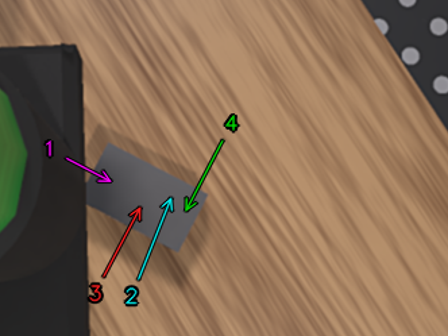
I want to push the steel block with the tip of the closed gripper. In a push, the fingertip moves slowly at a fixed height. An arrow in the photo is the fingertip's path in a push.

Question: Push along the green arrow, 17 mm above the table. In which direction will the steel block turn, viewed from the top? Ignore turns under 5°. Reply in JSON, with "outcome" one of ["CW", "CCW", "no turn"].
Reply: {"outcome": "CW"}
